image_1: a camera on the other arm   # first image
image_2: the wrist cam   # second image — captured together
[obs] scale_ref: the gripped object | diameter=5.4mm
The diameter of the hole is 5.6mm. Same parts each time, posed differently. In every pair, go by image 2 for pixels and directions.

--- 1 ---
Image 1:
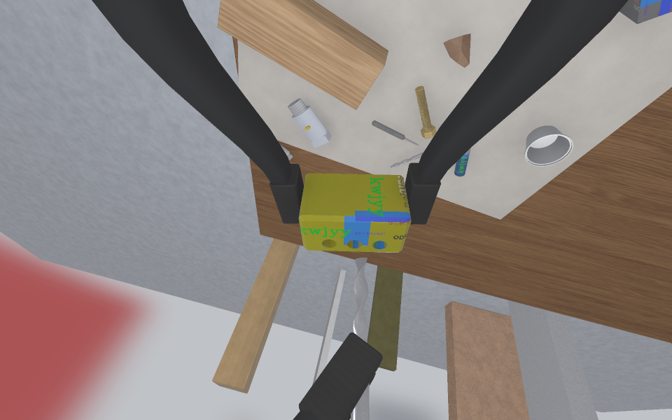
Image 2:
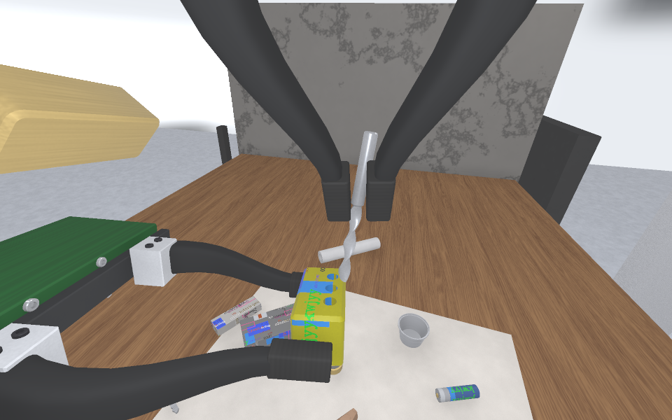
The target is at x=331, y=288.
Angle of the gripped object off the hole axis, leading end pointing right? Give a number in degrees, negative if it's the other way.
-8
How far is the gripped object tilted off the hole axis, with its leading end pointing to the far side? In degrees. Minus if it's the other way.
1
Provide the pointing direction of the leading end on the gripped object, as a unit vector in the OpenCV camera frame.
[-0.16, 0.93, 0.33]

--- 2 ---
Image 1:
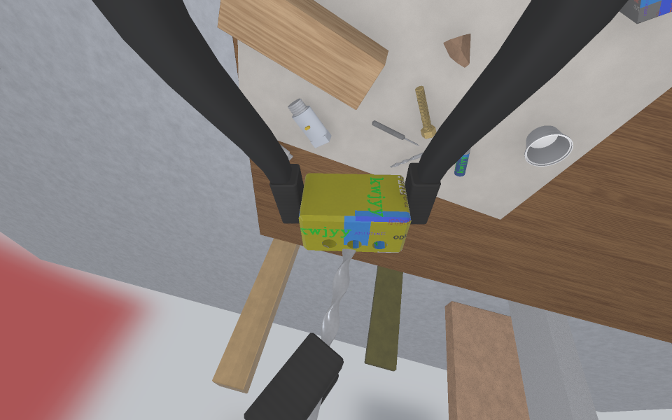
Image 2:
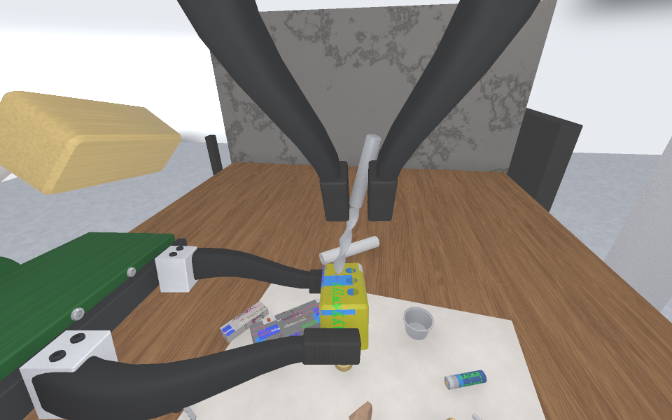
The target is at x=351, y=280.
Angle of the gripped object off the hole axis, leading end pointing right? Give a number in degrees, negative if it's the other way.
-14
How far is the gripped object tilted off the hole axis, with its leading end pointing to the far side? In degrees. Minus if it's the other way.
13
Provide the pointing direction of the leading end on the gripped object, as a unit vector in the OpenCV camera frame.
[-0.20, 0.84, 0.50]
